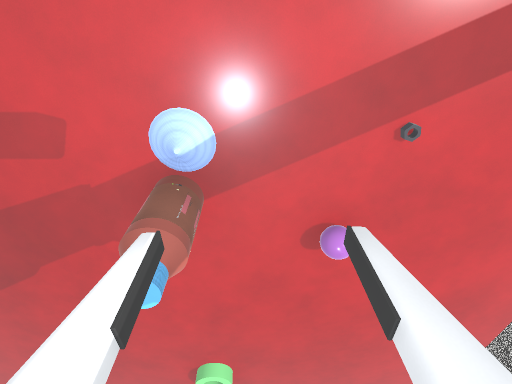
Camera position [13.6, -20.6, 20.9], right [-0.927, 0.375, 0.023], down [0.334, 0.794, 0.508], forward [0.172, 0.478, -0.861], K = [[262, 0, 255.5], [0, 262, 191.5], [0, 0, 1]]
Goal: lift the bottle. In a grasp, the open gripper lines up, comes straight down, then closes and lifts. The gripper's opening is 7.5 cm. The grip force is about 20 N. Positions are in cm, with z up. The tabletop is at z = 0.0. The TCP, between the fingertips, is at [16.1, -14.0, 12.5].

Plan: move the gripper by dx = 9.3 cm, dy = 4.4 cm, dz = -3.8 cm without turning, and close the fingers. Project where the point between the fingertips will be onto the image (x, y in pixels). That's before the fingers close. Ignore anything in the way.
[149, 287]

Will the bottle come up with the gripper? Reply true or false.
false
